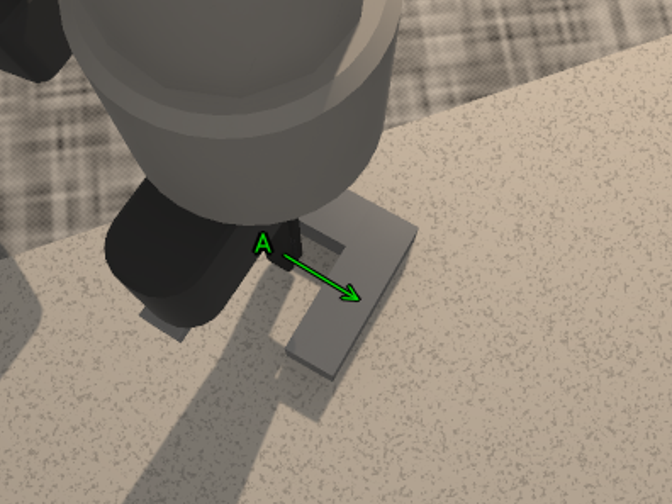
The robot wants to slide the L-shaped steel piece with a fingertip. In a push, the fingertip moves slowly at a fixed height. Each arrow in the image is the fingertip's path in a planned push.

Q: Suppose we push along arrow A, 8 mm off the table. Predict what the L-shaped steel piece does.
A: It slides, and turns counterclockwise by about 20° (seen from above).
